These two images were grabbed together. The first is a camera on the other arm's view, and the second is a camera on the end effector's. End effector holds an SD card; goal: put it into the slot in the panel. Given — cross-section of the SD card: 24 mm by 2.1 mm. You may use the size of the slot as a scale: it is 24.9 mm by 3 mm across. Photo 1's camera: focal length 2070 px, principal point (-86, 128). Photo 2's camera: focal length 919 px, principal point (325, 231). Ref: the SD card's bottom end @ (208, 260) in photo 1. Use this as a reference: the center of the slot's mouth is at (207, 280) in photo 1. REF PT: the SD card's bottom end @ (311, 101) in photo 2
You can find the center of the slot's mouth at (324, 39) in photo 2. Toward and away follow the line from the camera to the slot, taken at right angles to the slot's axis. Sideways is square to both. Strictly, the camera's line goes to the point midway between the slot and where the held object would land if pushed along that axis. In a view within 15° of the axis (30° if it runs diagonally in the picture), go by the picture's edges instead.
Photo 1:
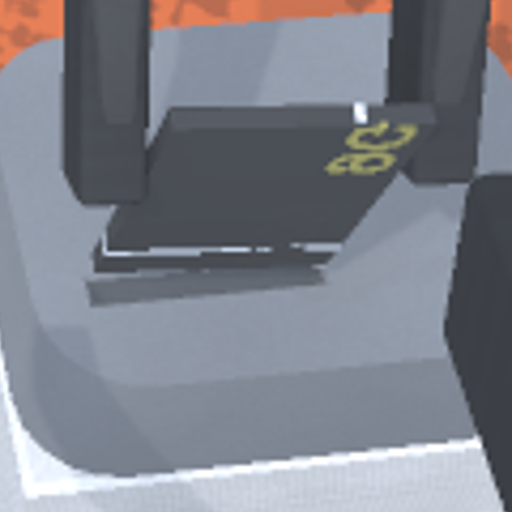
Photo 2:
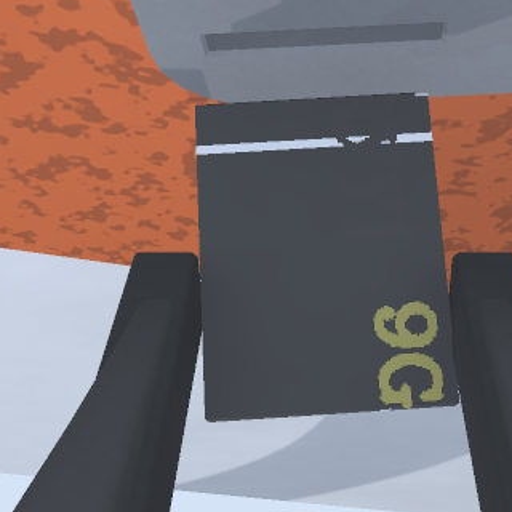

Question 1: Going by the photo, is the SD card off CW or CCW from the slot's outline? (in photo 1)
It's off 3° CW.
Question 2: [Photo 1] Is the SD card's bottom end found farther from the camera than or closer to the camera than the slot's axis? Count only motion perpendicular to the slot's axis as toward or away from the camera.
closer
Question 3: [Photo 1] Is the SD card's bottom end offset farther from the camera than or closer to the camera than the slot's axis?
closer
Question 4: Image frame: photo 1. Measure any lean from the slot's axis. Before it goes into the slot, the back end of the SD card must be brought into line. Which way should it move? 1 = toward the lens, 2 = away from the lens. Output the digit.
2
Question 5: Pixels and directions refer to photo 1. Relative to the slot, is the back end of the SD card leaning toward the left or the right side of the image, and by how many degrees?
Toward the right side, 7 degrees
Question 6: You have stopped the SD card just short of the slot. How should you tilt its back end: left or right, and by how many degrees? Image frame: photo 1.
Left, 7°
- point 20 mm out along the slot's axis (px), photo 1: (247, 166)
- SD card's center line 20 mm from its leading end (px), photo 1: (265, 174)
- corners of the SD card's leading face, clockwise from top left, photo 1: (91, 254), (321, 247), (324, 266), (94, 274)
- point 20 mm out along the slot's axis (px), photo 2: (329, 208)
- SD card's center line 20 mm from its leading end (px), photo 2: (324, 289)
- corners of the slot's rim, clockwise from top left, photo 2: (204, 36), (444, 24), (442, 42), (208, 54)
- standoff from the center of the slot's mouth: 6.5 mm
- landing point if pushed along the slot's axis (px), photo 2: (310, 50)
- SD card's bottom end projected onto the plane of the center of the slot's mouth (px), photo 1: (196, 295)
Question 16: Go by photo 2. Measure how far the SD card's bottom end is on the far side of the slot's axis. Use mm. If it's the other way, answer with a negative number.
1.8
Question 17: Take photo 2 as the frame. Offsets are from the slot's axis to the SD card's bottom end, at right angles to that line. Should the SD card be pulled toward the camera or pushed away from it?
pulled
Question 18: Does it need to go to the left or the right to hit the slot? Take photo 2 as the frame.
right
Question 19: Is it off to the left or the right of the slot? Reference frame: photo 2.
left
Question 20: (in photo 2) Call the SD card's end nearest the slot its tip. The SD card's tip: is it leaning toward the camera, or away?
toward
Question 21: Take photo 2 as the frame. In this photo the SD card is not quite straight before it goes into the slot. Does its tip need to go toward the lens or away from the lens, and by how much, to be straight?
Away from the lens, 10°
